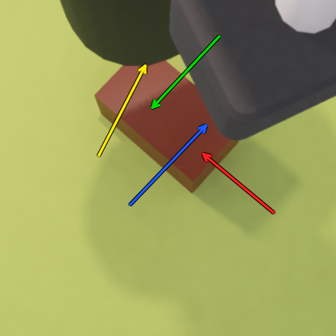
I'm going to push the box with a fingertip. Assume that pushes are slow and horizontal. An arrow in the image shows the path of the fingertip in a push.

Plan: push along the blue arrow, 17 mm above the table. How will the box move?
It slides, and turns counterclockwise by about 55° (seen from above).
